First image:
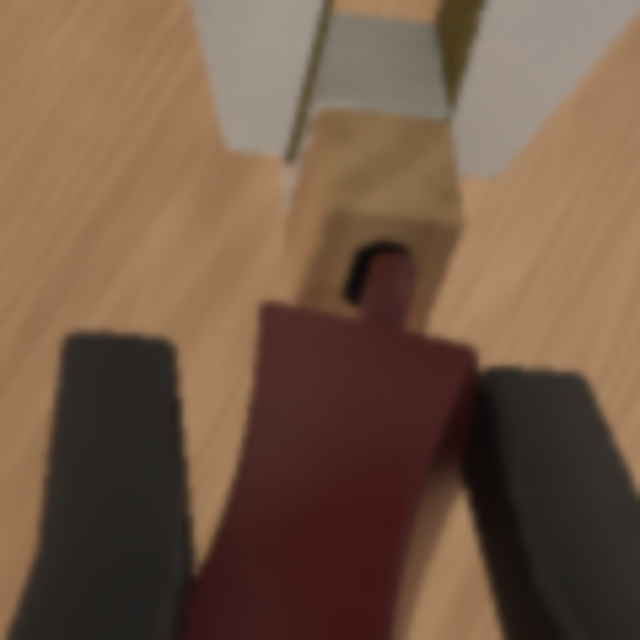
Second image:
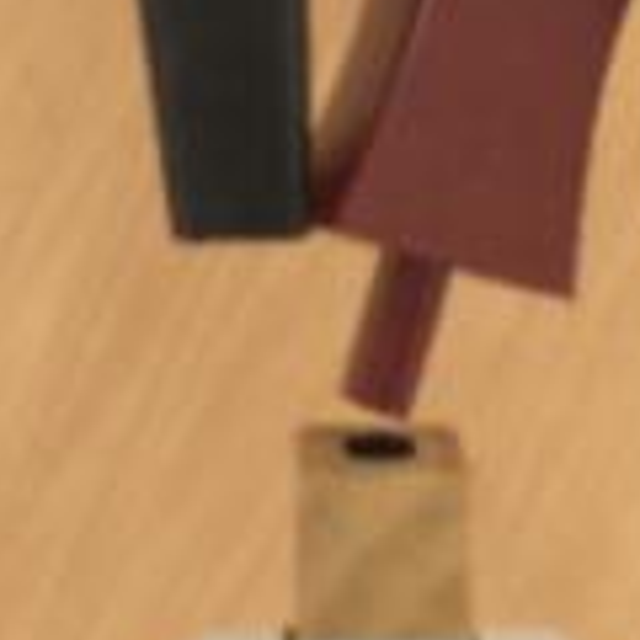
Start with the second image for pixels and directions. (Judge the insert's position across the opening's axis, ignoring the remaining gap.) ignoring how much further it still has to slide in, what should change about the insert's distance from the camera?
make it farther

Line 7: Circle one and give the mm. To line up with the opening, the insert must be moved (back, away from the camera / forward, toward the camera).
Back, away from the camera, 4 mm

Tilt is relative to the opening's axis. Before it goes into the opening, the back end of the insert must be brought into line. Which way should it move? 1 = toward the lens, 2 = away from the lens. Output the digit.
1

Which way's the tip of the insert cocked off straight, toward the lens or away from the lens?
Toward

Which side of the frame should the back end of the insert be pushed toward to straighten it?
Left

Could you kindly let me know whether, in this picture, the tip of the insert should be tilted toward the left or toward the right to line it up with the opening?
The tip should be tilted toward the right.
